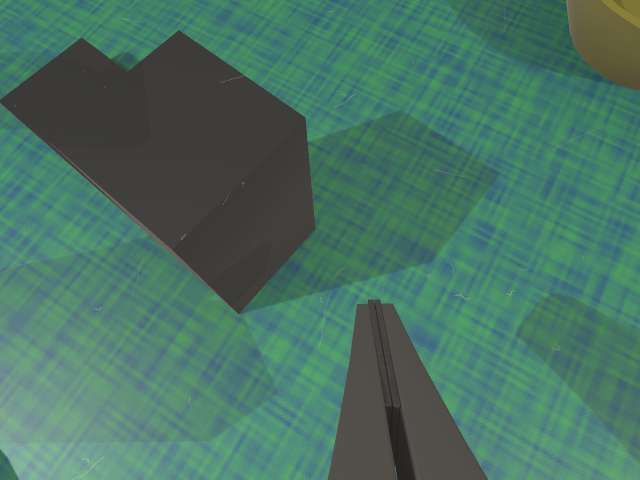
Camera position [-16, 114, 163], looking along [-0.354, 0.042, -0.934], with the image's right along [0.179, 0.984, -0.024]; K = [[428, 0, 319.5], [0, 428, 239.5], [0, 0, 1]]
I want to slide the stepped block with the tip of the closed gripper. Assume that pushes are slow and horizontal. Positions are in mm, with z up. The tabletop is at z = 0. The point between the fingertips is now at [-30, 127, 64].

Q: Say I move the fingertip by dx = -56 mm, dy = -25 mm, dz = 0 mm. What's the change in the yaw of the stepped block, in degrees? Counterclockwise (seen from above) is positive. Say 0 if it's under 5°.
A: 7
